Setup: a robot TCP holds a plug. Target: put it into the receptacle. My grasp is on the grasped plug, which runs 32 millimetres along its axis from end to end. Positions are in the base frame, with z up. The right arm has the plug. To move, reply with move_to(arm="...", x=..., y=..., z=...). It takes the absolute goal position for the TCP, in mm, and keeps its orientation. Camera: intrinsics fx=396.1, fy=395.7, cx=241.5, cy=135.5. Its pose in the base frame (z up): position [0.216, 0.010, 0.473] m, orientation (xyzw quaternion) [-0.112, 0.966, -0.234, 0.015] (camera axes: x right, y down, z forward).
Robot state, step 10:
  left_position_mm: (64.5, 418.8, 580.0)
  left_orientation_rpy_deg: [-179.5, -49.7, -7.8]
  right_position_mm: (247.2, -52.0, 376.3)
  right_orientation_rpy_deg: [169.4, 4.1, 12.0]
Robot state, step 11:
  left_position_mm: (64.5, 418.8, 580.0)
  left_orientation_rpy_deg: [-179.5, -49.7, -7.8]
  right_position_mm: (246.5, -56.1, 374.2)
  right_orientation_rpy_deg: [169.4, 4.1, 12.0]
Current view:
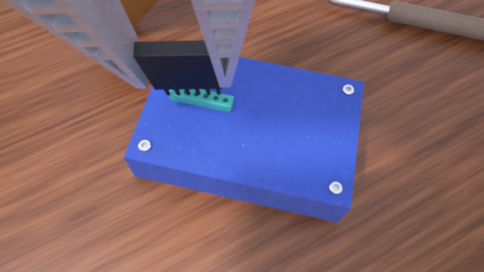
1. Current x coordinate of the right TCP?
246.5 mm
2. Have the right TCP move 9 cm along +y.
move_to(arm="right", x=246.5, y=33.9, z=374.2)
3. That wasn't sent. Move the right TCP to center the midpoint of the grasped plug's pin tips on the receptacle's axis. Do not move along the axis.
move_to(arm="right", x=244.1, y=-56.8, z=374.2)
